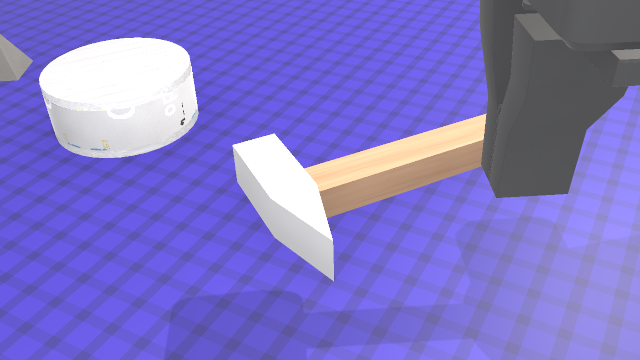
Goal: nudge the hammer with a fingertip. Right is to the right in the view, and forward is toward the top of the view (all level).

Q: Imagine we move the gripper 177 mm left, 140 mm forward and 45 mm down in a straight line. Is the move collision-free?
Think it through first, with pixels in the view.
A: Path of the gripper's tip: (522, 178) to (115, 105)
Height above the table: 74 mm to 28 mm
After 207 mm, a finger hits the can at (123, 99).
Answer: No
